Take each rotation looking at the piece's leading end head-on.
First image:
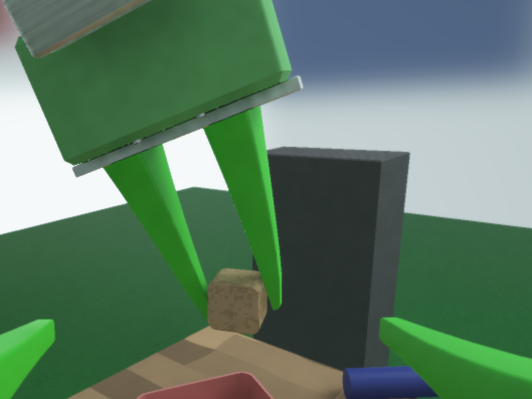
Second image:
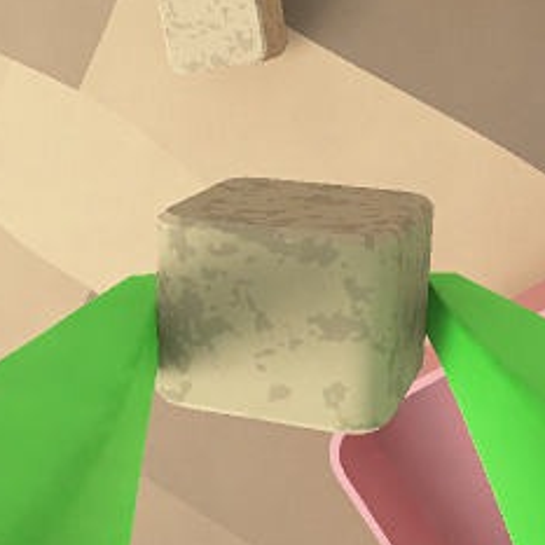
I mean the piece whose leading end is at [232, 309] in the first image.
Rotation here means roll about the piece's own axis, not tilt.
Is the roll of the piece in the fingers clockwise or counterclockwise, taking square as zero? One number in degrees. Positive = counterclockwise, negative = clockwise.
-20
